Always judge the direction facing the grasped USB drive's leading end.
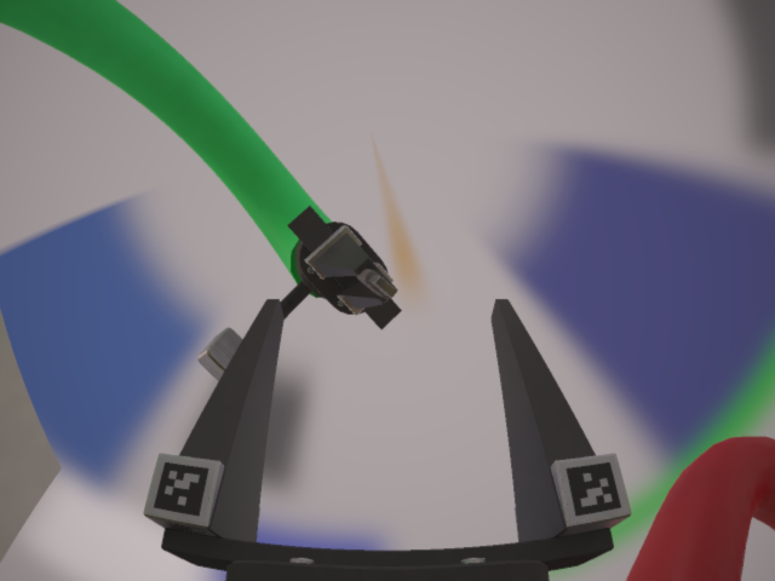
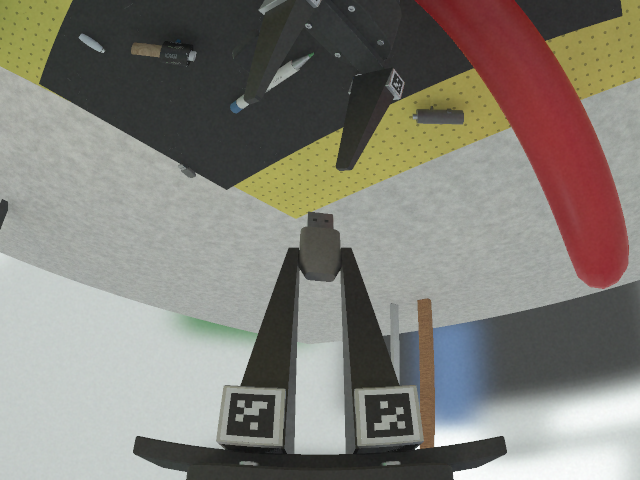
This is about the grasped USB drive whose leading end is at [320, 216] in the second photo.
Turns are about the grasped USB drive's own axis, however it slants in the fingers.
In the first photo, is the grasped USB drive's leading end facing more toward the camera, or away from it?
toward
